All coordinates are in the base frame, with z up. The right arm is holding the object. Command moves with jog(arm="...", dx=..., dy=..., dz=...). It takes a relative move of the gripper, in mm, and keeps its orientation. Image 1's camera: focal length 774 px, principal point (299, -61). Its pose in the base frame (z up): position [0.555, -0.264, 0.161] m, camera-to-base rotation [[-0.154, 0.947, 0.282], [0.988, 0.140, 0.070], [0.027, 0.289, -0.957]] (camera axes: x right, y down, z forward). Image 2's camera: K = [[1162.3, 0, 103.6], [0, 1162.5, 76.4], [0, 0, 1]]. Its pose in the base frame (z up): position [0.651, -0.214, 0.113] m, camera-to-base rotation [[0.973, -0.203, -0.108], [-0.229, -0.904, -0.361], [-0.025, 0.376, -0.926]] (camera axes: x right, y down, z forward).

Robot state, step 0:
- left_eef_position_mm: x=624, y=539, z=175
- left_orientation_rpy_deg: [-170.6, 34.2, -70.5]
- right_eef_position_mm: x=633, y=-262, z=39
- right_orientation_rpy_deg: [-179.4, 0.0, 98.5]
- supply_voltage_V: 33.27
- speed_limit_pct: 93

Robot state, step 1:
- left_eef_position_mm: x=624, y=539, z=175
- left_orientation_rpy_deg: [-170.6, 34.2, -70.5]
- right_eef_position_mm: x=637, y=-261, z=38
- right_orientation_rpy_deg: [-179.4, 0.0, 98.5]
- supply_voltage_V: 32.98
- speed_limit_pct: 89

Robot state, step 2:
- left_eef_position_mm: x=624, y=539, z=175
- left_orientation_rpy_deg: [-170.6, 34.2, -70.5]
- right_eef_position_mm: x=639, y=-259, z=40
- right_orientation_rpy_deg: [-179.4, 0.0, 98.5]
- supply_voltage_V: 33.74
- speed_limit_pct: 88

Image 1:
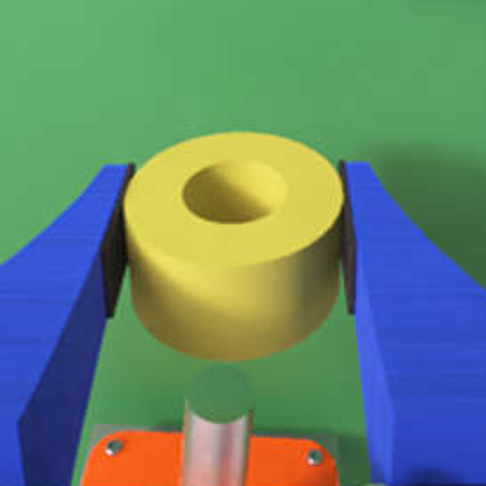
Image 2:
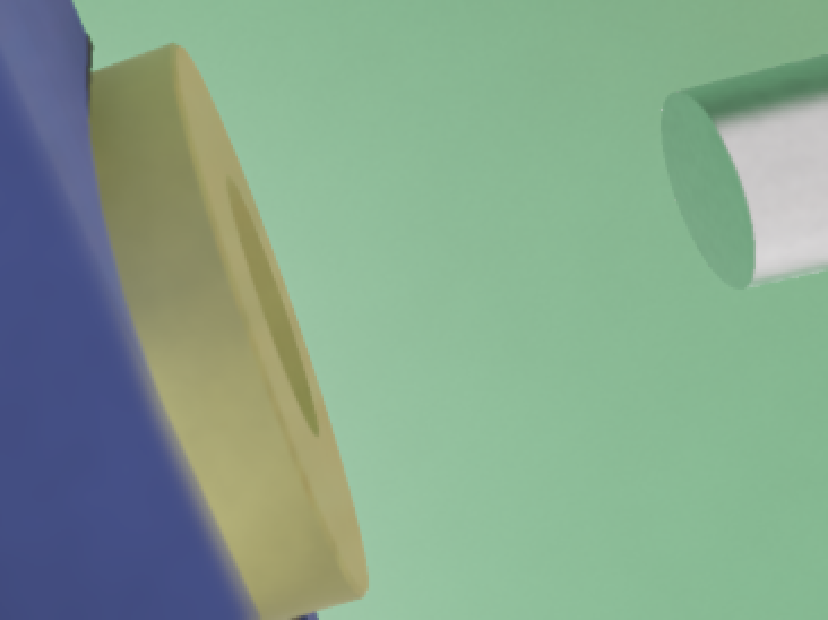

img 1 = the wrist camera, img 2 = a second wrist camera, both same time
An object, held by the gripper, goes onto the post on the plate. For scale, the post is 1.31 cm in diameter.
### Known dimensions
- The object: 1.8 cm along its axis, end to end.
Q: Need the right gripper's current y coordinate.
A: -259

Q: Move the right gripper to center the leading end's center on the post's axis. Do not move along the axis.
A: jog(arm="right", dx=0, dy=-1, dz=-3)
